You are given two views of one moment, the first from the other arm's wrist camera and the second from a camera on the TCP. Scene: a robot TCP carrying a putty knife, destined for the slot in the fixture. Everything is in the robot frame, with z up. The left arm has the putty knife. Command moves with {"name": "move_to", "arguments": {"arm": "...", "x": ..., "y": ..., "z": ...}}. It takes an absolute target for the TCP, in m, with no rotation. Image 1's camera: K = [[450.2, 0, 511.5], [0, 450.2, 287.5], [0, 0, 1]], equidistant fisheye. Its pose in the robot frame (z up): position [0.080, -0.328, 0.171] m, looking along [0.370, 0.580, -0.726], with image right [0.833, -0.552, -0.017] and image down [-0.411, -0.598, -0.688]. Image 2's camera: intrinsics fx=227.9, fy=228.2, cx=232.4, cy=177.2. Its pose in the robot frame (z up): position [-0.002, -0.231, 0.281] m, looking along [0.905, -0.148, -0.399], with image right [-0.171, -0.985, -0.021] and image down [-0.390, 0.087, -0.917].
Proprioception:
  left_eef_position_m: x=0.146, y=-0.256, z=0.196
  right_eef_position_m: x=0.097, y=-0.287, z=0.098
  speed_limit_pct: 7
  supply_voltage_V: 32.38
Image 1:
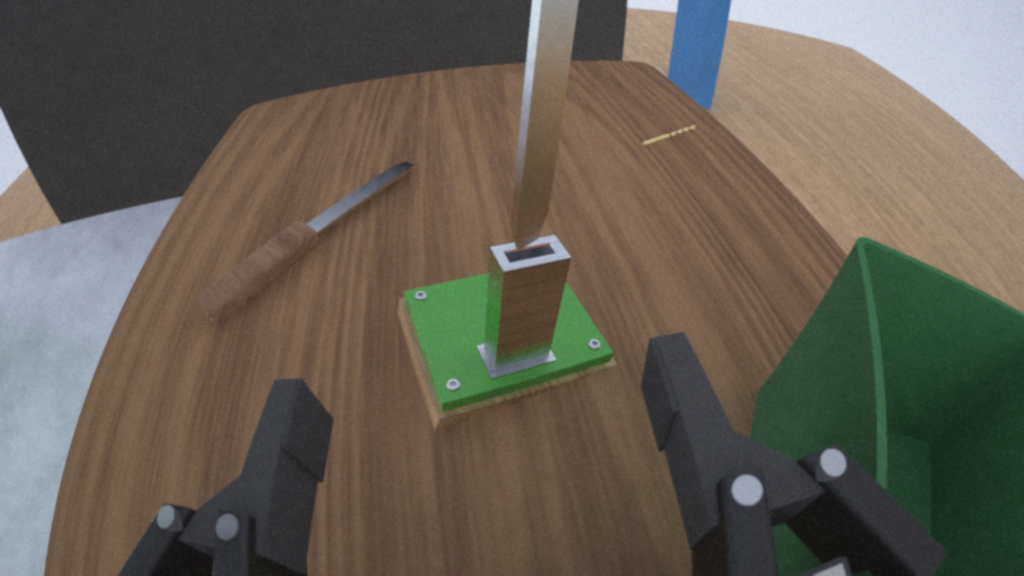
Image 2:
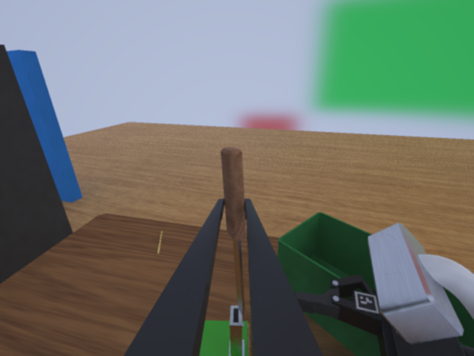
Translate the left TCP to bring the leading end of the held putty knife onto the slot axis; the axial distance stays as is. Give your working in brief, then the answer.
Now at x=0.146, y=-0.256, z=0.196
Move by x=0.005, y=0.004, z=0.000
x: 0.146 + 0.005 = 0.151
y: -0.256 + 0.004 = -0.252
z: 0.196 + 0.000 = 0.196
=> {"name": "move_to", "arguments": {"arm": "left", "x": 0.151, "y": -0.252, "z": 0.196}}
